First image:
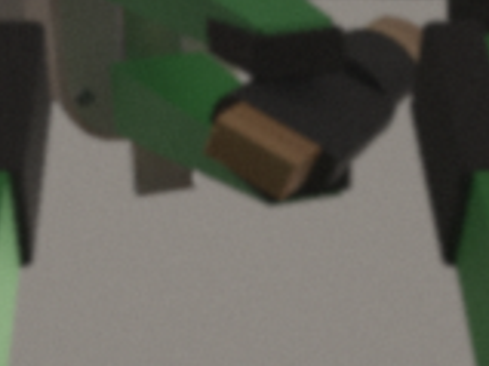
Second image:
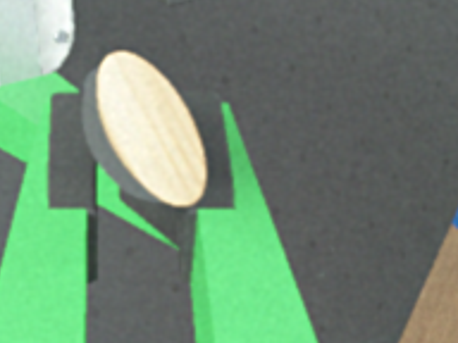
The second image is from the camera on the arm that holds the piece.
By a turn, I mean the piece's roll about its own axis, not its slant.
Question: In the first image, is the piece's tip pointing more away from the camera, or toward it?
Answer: toward
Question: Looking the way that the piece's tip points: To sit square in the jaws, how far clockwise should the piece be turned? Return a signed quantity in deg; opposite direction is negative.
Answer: 29
